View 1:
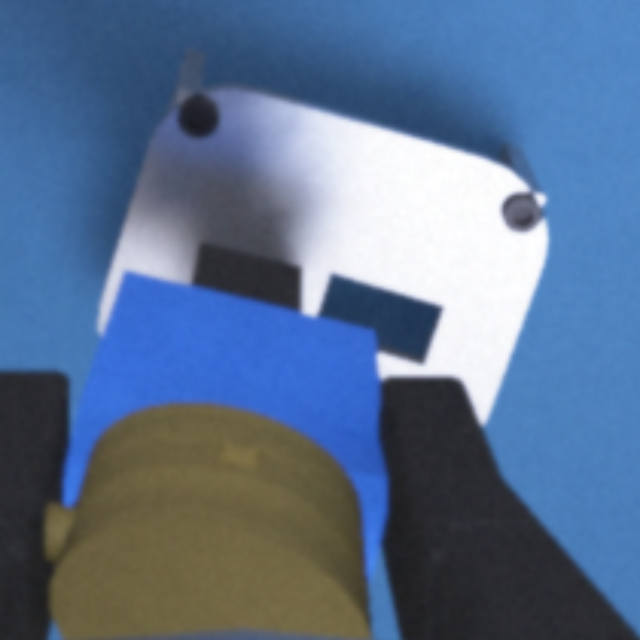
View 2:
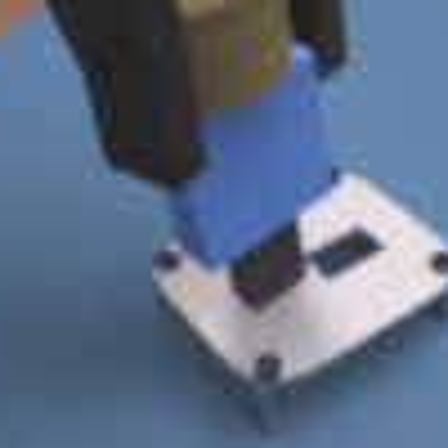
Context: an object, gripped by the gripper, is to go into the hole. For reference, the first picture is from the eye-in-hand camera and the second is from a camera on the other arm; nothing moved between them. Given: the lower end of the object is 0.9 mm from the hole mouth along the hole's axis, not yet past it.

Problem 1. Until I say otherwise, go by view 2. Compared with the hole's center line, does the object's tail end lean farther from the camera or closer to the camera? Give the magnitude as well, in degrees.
Farther, 2°
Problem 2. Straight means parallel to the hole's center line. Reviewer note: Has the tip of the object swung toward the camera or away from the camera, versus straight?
The tip has swung 2° toward the camera.
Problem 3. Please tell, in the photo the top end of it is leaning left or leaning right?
left
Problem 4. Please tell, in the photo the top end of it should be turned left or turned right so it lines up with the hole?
right
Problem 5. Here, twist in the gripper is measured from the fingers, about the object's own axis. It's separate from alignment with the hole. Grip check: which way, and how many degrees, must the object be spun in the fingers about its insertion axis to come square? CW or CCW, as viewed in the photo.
CCW 12°
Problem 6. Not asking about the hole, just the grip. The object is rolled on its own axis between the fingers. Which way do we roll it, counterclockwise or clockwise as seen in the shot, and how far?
Counterclockwise, 12°
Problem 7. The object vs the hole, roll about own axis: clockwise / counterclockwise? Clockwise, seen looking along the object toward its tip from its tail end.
Counterclockwise
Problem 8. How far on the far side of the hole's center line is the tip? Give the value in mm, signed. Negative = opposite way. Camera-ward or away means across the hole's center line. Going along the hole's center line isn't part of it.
-12
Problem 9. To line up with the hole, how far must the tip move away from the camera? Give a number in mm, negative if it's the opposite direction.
+12
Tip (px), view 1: (246, 279)
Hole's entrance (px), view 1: (378, 319)
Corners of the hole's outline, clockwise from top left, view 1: (330, 271), (446, 305), (424, 366), (310, 332)
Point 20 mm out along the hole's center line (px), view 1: (391, 404)
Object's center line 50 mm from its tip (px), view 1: (225, 474)
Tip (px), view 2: (271, 287)
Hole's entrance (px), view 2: (344, 252)
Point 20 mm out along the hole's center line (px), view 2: (345, 184)
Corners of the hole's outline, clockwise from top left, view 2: (300, 256), (359, 224), (388, 247), (328, 281)
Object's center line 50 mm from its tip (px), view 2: (231, 96)
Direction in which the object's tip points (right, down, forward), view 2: [0.18, 0.79, 0.59]
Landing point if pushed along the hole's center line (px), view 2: (271, 290)
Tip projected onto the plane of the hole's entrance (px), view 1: (246, 275)
